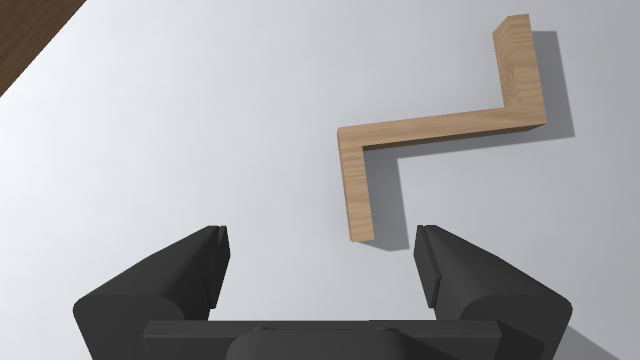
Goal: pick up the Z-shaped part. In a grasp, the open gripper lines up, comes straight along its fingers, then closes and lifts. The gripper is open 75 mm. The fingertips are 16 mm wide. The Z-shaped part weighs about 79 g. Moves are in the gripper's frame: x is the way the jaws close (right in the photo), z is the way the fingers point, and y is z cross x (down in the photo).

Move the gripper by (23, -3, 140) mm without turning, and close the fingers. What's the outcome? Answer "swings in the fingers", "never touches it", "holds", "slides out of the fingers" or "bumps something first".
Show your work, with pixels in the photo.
Open fingertips: (301, 109) and (409, 108)
Their height above the table: 48 mm
Way in: clear.
Between the pads: nothing. They close 25 mm to the side of it.
Answer: never touches it

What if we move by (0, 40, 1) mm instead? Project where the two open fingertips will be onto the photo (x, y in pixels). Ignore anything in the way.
(239, 307) and (404, 307)

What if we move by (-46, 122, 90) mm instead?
(209, 294) and (310, 293)

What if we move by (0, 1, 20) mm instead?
(237, 212) and (405, 212)

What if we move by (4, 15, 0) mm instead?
(241, 267) and (419, 267)
